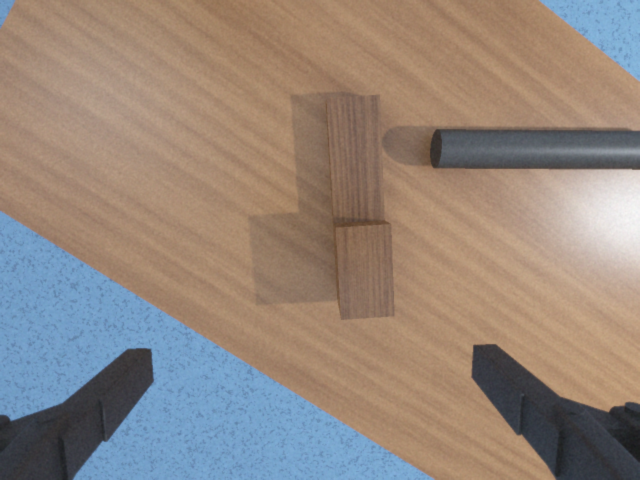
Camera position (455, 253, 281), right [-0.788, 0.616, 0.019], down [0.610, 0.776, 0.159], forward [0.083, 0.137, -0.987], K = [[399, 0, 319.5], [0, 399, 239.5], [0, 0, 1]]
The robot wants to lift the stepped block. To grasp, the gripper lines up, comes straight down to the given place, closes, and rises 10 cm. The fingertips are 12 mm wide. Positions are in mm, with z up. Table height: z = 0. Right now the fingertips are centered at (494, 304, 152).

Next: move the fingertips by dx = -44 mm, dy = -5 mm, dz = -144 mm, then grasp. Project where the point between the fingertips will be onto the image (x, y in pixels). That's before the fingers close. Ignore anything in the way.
(358, 223)

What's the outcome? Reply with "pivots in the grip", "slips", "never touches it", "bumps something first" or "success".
success

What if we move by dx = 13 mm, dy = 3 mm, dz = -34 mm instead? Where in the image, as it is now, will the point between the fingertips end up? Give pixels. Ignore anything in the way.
(293, 349)

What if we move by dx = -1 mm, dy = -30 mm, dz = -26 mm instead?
(268, 275)

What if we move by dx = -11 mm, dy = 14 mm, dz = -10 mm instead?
(359, 360)

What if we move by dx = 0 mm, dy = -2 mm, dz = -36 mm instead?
(310, 321)
